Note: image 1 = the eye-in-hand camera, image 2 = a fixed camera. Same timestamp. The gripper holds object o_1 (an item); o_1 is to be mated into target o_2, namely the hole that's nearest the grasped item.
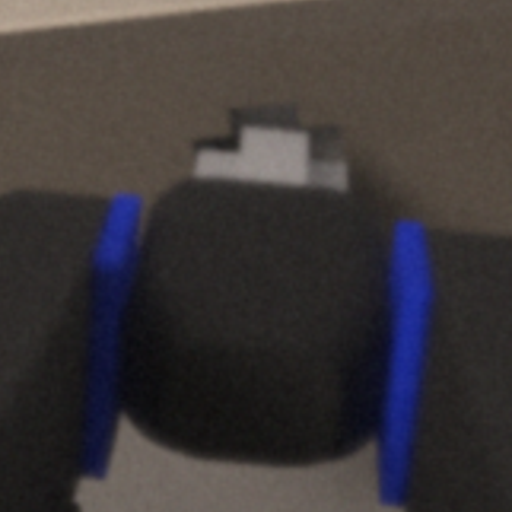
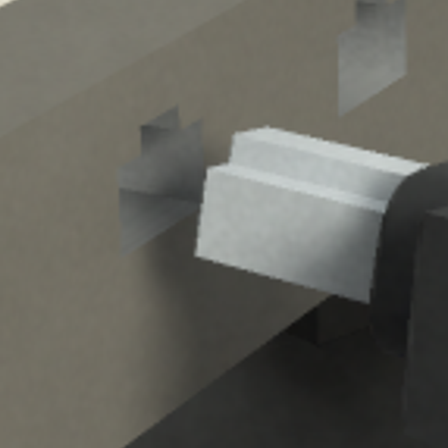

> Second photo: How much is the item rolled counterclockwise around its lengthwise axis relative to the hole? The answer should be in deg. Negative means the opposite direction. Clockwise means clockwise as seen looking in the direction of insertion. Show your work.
Across its tip, its midline runs from (229, 258) to (245, 144)
Matched to the hole, that would run from (236, 255) to (239, 146)
So it's rolled about 12° clockwise
=> -12
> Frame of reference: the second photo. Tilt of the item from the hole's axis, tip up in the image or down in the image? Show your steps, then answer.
Tip at (237, 201)
10 mm back along its center line: (361, 233)
If it were straight, that would be at (361, 225)
The difference has a component of 7.8 px down in the image
At about 13.87 px/mm, that's 7.8 / 13.87 = 0.6 mm
Its tail end leans asin(0.6 / 10) = 3° that way, so its tip points up in the image
=> Up
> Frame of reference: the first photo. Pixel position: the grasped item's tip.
(269, 195)
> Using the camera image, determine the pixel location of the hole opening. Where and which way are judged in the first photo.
(271, 173)
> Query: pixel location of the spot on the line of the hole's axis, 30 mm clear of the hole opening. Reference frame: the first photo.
(260, 293)
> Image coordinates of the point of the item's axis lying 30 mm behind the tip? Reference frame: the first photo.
(256, 350)
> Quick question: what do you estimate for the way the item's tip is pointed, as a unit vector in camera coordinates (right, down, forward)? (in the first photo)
[0.00, -0.40, 0.92]
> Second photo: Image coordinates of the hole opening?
(162, 187)
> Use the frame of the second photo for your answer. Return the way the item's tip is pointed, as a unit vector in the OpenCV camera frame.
[-0.74, -0.19, 0.64]
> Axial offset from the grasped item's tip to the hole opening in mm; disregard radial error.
6.4 mm
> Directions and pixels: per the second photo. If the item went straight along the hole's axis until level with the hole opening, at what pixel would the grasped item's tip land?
(162, 186)
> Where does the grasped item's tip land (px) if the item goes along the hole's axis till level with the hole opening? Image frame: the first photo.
(271, 173)
